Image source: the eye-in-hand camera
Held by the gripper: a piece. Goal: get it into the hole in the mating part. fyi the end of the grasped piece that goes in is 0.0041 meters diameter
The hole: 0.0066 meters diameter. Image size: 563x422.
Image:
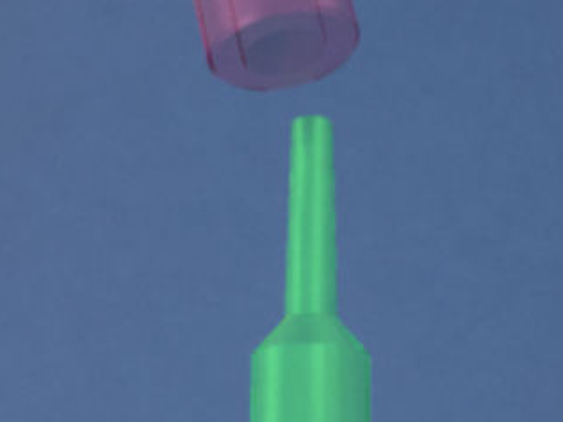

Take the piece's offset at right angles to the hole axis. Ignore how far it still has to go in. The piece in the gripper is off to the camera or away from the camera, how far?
Away from the camera, 8 mm.
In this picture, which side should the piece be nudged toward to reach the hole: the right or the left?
It should be nudged toward the left.
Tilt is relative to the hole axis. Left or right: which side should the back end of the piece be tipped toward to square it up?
Right
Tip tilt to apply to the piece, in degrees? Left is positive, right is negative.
+13°
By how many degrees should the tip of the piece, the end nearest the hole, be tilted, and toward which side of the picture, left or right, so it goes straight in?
13° to the left
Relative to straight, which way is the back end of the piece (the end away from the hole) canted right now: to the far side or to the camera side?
Far side
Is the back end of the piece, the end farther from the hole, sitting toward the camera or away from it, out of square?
Away from it
